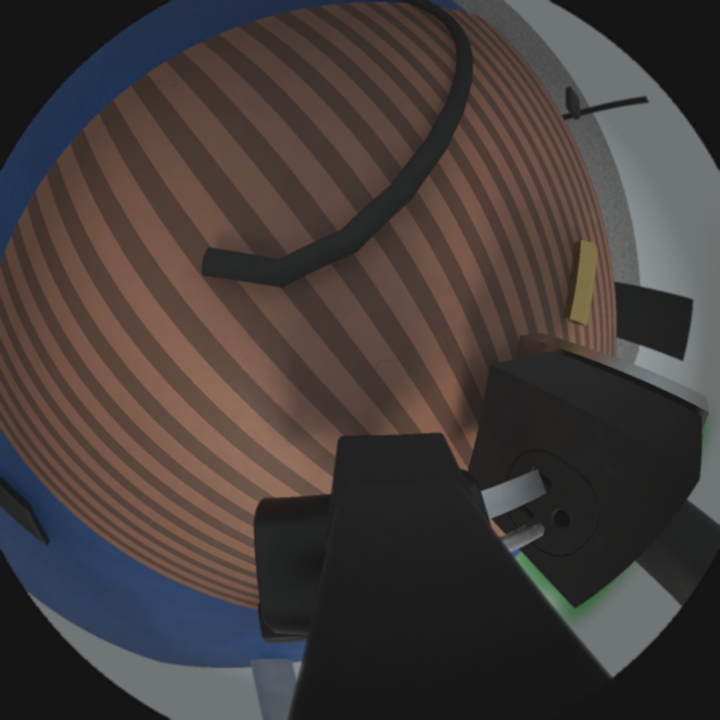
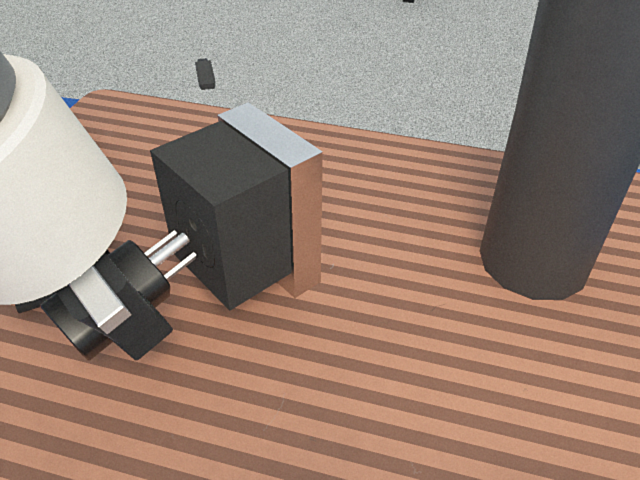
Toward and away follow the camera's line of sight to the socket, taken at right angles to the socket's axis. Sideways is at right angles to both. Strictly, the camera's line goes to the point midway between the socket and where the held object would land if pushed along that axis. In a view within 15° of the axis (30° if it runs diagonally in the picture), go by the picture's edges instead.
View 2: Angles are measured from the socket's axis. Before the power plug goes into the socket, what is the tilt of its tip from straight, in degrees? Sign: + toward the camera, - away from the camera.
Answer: +5°

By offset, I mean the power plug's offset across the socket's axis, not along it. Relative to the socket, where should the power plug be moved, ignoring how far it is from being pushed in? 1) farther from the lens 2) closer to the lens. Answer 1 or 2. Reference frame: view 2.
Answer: 2

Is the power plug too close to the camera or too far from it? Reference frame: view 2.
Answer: Too far

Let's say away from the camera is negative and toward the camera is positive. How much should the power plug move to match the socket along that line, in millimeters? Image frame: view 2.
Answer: +2.0 mm

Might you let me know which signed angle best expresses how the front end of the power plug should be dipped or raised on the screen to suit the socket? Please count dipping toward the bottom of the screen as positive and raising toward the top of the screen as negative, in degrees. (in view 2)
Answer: +10°

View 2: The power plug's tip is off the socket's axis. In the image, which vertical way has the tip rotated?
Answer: Up

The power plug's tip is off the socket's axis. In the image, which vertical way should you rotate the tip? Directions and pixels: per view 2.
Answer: Down
